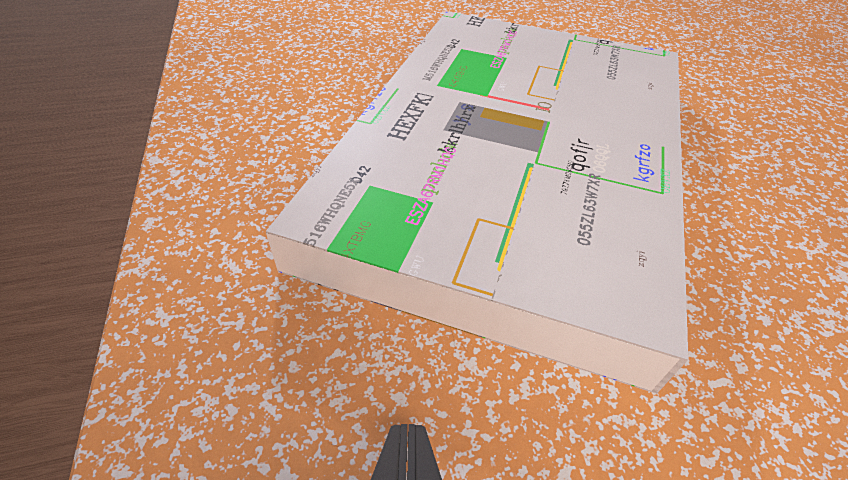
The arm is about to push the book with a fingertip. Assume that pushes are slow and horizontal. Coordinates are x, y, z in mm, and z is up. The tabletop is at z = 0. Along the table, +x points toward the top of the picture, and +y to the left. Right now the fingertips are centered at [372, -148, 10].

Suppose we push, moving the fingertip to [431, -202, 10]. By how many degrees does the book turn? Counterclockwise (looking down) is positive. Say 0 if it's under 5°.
8
